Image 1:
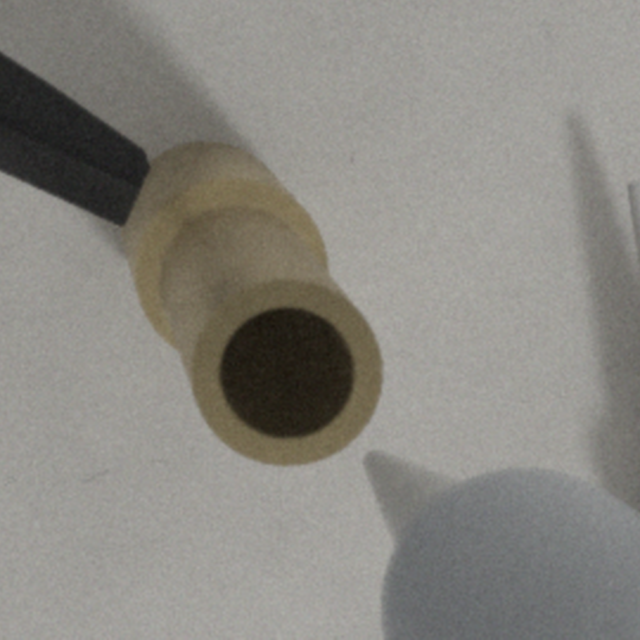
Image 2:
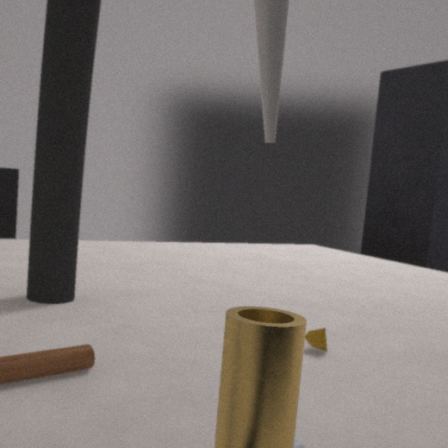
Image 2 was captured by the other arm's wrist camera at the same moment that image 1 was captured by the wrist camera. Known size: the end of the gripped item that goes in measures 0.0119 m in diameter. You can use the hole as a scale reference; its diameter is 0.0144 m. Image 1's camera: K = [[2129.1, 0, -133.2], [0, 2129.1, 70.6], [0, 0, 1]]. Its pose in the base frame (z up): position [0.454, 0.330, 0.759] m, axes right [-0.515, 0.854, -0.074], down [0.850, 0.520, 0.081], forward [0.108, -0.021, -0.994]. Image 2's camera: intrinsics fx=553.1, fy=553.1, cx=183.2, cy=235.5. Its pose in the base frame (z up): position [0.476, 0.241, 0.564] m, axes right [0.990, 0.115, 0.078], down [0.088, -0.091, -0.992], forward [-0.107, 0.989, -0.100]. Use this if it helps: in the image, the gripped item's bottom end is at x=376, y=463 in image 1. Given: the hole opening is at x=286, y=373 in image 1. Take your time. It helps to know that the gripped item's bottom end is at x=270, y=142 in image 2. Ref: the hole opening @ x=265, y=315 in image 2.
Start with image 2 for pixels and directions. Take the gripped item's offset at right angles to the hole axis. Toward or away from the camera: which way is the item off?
Away from the camera

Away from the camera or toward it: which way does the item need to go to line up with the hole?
toward

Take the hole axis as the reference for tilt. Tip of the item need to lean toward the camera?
Yes

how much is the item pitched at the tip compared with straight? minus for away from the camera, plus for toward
-3°

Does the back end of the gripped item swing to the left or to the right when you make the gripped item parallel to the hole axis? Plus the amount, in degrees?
Right, 5°

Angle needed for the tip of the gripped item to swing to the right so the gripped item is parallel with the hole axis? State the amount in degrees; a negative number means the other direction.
-5

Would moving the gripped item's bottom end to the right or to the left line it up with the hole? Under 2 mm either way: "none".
Right

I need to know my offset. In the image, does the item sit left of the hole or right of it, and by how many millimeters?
Left of it, 3 mm
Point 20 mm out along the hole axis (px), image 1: x=311, y=418
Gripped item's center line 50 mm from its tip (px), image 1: x=512, y=597
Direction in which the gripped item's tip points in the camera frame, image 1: [0.07, 0.01, 1.00]
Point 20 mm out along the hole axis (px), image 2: x=273, y=238
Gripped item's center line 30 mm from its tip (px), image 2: x=271, y=16
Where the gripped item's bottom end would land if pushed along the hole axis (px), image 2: x=254, y=313
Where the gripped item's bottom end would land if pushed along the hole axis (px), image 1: x=310, y=355
